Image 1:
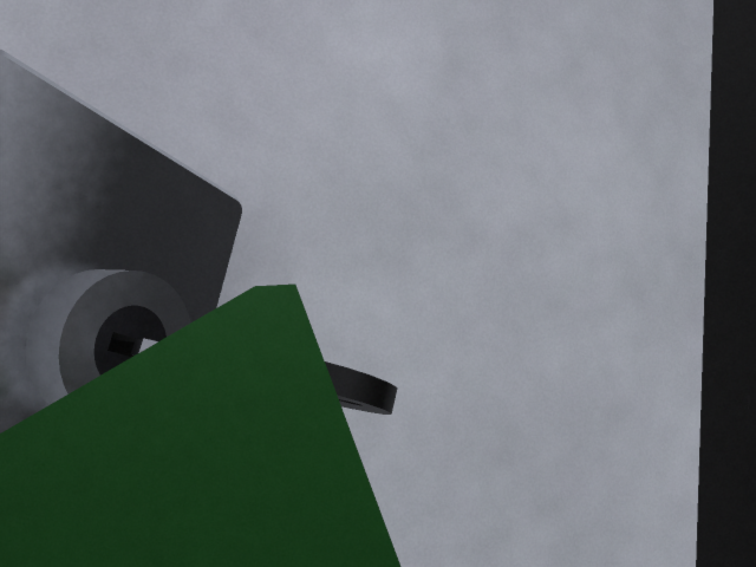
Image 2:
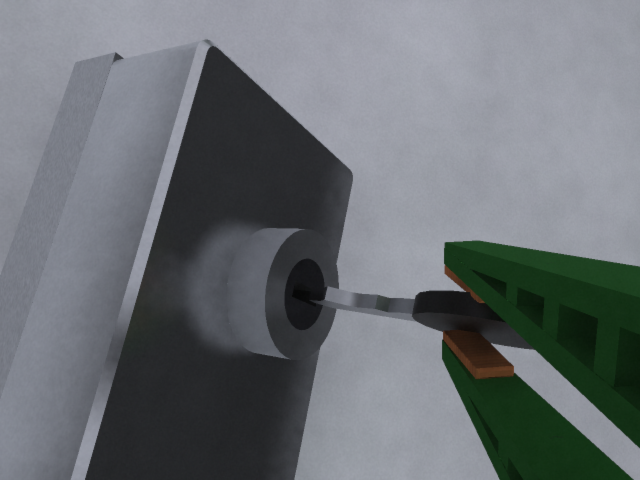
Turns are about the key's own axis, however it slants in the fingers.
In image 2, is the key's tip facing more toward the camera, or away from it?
away

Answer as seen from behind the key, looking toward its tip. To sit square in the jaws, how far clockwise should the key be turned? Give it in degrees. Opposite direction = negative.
-31

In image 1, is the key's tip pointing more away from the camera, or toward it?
away
